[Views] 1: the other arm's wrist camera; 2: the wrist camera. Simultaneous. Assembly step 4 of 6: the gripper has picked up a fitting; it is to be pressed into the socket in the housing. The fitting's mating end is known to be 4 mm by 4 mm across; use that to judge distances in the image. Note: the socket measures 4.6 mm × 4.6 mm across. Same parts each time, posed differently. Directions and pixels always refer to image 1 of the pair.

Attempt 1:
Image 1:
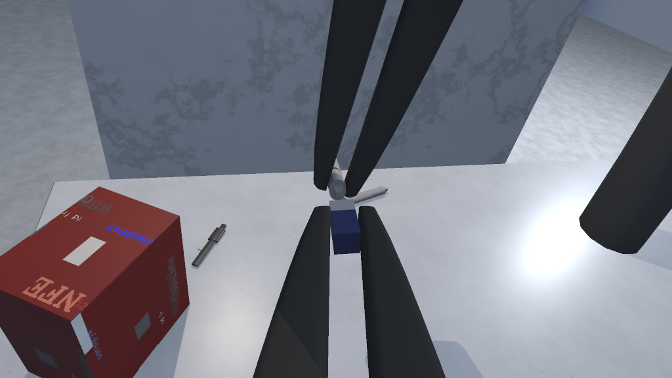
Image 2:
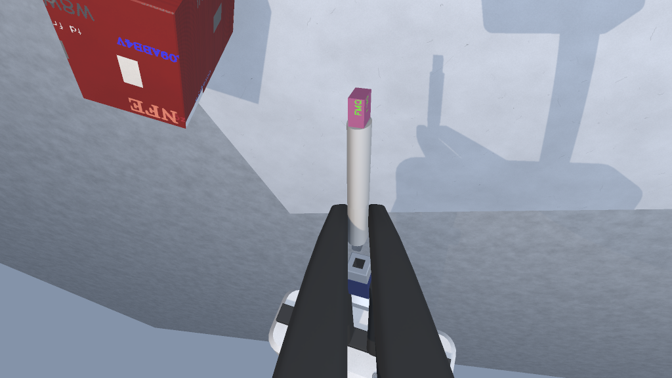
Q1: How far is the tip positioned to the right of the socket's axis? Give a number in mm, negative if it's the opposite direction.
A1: 0.1

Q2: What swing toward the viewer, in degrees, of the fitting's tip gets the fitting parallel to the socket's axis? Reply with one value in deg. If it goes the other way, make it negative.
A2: -13

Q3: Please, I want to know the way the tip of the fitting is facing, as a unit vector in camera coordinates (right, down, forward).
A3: [0.08, 0.30, -0.95]

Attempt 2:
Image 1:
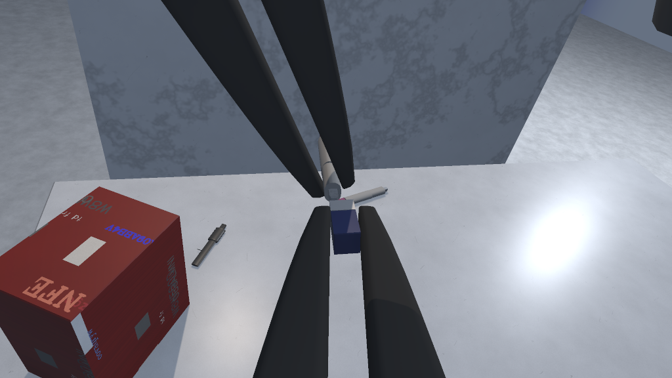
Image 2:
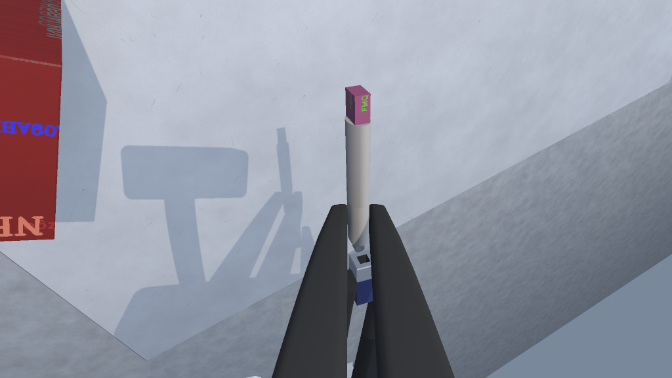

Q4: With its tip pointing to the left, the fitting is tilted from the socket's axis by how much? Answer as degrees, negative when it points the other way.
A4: 0

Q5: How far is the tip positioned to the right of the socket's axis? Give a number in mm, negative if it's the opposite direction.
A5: -2.5

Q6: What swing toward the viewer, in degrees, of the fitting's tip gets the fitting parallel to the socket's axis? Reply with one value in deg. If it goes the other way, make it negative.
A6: 0

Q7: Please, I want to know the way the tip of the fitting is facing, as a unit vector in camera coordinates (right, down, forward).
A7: [0.09, 0.51, -0.85]

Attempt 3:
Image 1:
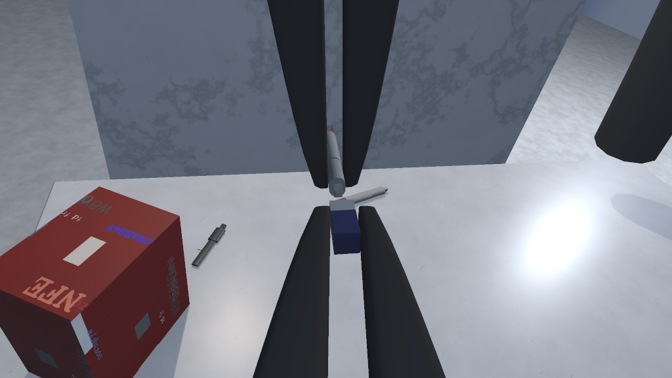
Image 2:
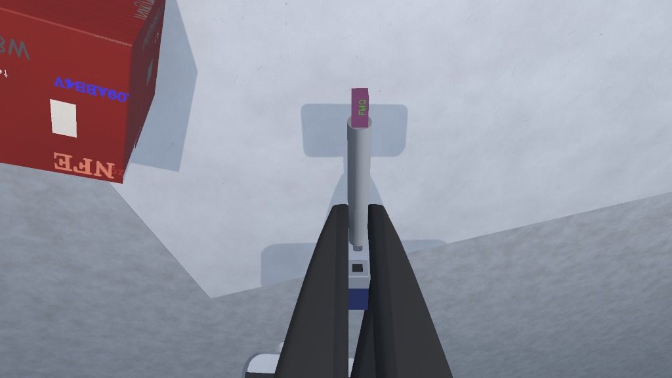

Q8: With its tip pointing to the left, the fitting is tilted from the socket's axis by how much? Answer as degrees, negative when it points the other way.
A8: 0

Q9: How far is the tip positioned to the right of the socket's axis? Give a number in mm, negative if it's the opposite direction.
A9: 0.0

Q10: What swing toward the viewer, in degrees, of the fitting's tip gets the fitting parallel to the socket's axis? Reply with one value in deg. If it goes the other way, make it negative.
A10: 0

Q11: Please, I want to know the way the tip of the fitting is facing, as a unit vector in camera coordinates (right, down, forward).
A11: [0.09, 0.51, -0.85]

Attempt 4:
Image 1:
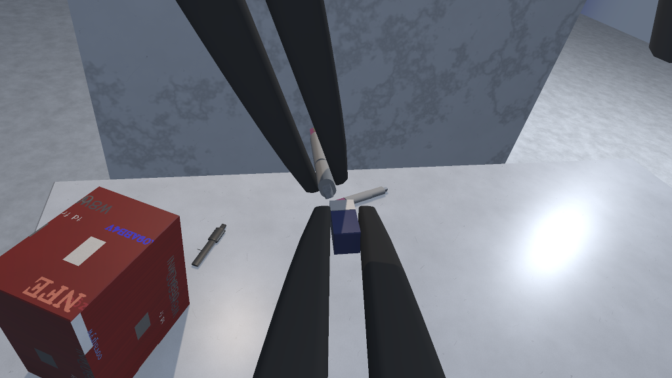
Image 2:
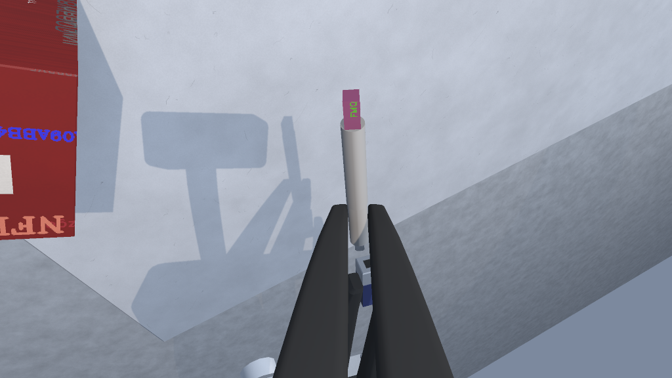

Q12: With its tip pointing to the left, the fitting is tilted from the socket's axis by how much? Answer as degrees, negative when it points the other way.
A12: -2

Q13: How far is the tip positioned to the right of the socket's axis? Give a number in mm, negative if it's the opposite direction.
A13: -4.6

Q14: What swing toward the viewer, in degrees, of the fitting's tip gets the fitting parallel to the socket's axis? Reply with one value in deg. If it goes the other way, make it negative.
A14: 0

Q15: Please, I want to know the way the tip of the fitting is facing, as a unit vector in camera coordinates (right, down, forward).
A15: [0.12, 0.51, -0.85]
